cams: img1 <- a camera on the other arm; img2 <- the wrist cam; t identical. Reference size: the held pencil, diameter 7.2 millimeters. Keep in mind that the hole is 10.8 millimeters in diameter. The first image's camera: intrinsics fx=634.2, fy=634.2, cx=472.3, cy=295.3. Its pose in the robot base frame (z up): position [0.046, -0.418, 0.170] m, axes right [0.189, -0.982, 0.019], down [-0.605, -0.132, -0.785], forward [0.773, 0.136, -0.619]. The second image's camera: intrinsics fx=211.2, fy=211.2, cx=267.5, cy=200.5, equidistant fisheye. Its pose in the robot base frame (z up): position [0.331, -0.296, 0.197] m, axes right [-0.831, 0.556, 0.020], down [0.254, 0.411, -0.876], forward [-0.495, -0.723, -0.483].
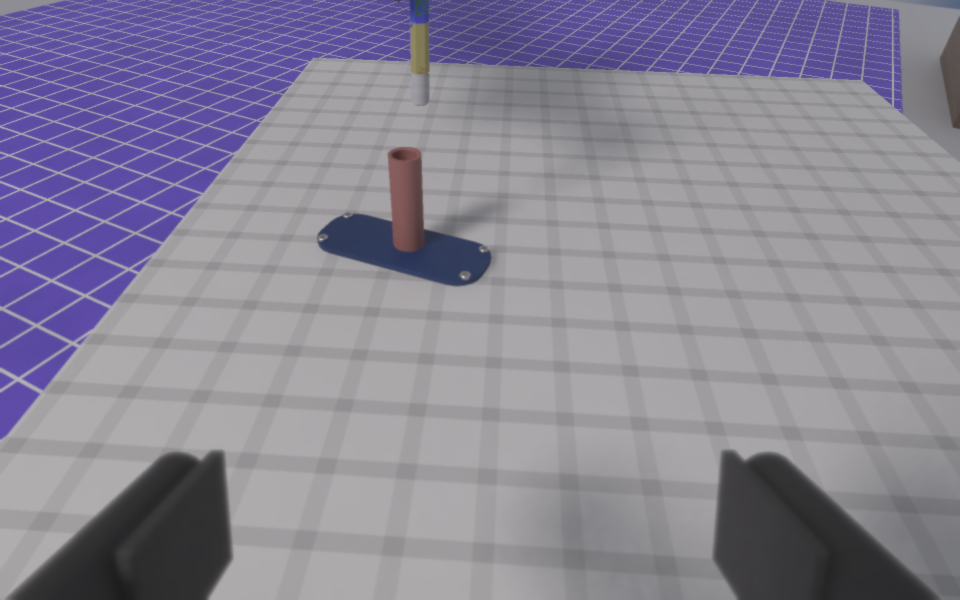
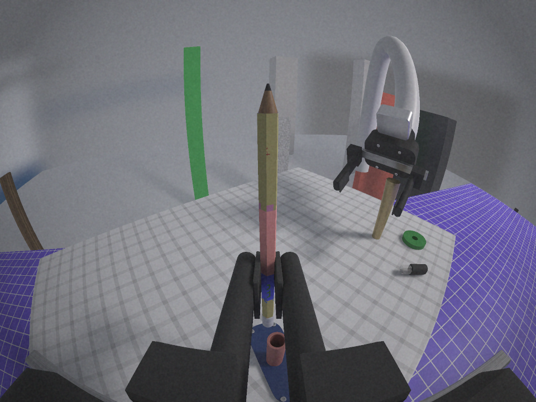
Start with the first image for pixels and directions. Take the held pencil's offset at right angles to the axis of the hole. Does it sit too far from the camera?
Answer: Yes.
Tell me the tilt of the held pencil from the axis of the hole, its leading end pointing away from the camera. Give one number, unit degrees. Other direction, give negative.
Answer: 0
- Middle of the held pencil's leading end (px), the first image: [420, 103]
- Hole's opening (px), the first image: [404, 154]
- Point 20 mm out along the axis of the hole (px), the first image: [402, 109]
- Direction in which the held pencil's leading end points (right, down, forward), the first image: [-0.04, 0.79, 0.61]
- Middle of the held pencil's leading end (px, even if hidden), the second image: [267, 323]
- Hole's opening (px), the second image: [277, 340]
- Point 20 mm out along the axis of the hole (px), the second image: [278, 328]
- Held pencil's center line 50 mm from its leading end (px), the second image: [267, 274]
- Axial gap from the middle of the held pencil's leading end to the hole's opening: 21 mm
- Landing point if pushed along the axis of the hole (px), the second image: [267, 336]
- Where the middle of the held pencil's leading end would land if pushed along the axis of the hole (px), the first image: [422, 151]
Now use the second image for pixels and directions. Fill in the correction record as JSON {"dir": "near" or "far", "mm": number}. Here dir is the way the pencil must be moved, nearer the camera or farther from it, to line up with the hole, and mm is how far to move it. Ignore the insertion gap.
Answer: {"dir": "near", "mm": 3}
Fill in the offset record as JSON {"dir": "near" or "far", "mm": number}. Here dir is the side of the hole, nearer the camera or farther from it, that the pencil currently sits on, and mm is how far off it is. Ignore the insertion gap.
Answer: {"dir": "far", "mm": 3}
